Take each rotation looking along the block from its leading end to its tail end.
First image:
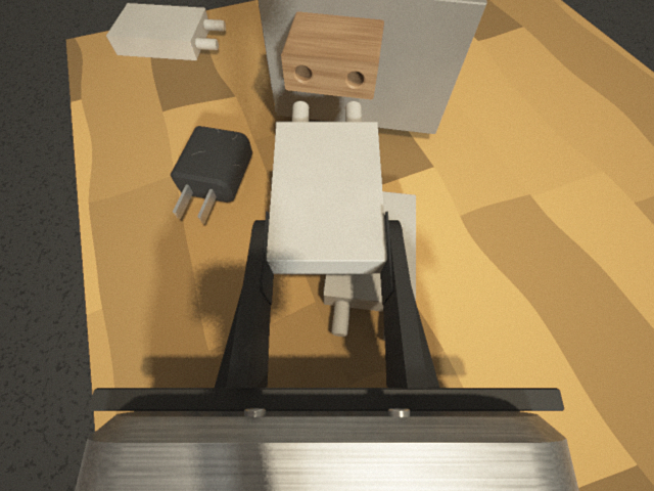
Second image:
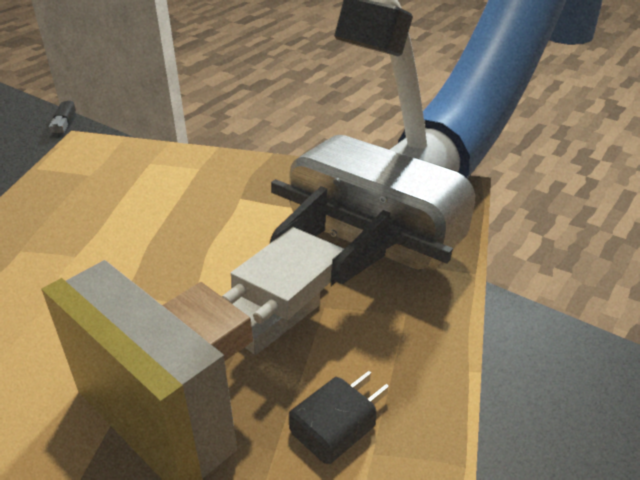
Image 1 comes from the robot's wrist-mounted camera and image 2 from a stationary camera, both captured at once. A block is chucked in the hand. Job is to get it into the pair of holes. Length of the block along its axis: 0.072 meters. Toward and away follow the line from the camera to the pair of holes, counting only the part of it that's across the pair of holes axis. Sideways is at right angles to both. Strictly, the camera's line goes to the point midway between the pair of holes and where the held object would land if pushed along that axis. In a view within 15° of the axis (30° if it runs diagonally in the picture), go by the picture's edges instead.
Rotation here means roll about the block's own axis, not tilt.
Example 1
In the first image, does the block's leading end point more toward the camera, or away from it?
away
